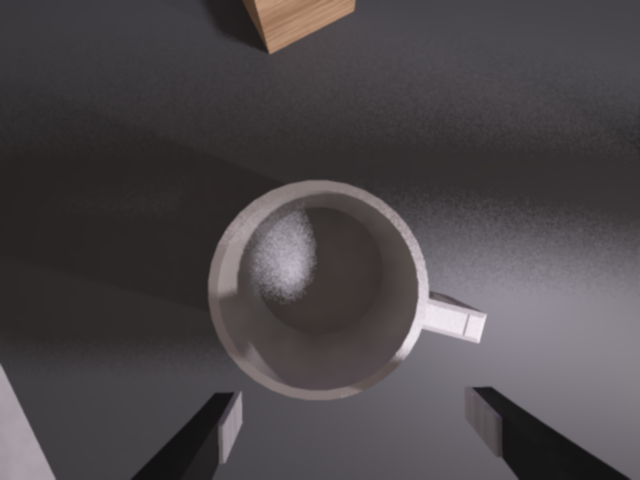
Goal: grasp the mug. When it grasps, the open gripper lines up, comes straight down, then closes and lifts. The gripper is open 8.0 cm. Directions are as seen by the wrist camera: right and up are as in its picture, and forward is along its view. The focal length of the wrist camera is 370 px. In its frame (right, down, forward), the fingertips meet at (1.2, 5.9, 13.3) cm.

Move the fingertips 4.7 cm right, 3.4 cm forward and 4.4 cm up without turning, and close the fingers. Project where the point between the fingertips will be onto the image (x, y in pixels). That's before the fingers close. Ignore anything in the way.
(450, 273)

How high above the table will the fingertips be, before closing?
4.4 cm

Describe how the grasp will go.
It's held firmly, and lifts cleanly.

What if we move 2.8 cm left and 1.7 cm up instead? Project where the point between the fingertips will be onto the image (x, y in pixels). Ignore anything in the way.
(275, 356)

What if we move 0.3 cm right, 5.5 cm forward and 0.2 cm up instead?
(349, 352)

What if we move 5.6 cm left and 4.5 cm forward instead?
(228, 362)

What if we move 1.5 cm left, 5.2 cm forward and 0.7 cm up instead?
(313, 344)

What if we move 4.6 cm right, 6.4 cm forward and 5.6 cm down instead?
(429, 455)

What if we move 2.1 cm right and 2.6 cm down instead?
(412, 477)
